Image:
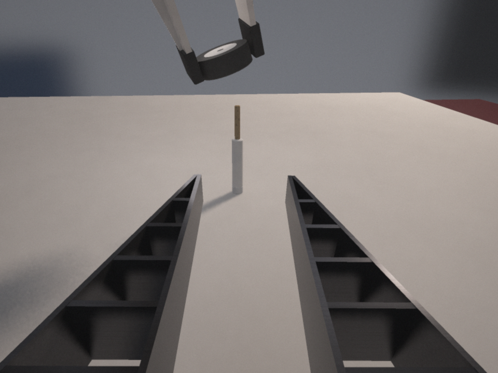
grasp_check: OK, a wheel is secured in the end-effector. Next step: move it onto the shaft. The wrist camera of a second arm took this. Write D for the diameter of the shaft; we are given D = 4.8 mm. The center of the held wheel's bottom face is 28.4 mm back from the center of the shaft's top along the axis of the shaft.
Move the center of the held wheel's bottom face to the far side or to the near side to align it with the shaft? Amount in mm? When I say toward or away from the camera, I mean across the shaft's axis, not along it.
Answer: Hard to tell from this view: probably between 2.0 mm to the far side and 17.0 mm to the far side. I'd look again from closer, or from another side.
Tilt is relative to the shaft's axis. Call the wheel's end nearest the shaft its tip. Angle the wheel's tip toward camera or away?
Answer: toward
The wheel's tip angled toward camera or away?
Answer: away
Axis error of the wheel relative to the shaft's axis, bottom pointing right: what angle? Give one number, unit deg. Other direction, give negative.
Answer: 19
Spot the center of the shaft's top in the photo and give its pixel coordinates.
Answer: (237, 105)
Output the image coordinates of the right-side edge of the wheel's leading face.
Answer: (252, 60)
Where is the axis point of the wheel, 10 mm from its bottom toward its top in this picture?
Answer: (222, 56)
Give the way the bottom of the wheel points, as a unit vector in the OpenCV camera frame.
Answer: [0.31, 0.78, 0.54]
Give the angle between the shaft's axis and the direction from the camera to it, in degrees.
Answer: 78°
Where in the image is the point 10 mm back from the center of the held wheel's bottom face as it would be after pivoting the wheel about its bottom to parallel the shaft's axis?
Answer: (226, 55)
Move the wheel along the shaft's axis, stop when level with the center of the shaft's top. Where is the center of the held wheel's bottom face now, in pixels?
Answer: (227, 106)
